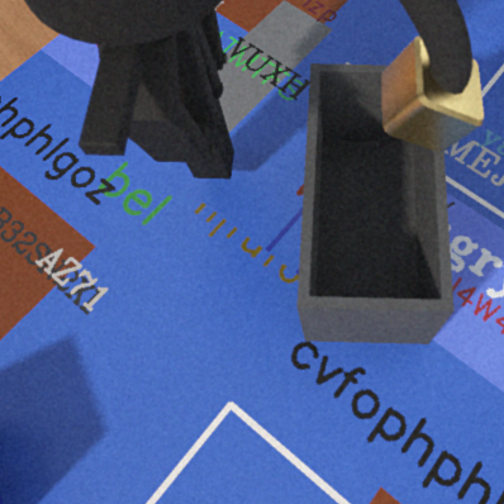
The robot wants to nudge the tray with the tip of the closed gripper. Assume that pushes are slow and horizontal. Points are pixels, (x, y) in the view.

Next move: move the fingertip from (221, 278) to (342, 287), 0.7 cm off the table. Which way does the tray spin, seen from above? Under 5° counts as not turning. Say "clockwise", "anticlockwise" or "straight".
anticlockwise
